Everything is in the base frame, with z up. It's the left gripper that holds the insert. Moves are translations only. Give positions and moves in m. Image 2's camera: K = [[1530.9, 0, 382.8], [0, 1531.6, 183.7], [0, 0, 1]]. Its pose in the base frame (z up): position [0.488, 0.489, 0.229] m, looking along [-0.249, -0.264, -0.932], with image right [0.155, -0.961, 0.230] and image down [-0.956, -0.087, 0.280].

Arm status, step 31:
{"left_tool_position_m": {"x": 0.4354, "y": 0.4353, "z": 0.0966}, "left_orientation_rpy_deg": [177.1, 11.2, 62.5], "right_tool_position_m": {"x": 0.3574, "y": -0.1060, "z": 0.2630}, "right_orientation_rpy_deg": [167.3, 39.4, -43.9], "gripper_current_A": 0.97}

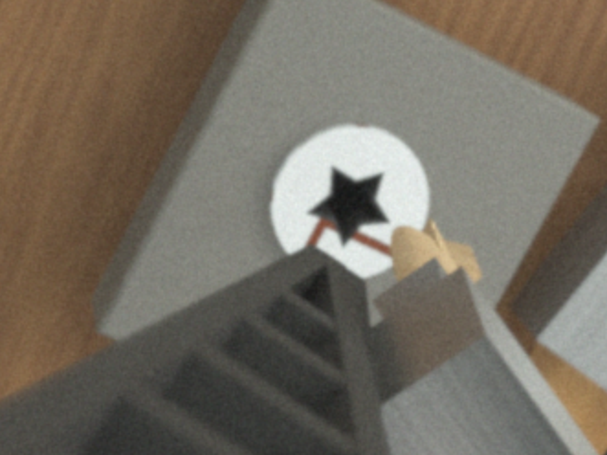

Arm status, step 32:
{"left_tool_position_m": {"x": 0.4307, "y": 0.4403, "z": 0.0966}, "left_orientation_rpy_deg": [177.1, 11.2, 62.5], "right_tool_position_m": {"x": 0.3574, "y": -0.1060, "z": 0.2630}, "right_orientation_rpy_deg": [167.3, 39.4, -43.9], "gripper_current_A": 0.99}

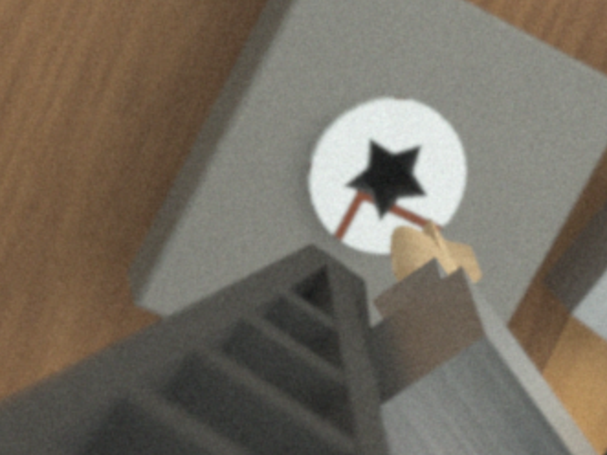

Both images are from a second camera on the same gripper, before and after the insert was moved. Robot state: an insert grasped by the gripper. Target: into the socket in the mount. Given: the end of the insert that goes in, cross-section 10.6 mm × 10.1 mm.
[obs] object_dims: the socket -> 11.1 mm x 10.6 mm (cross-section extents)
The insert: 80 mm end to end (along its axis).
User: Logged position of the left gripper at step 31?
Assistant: {"x": 0.4354, "y": 0.4353, "z": 0.0966}
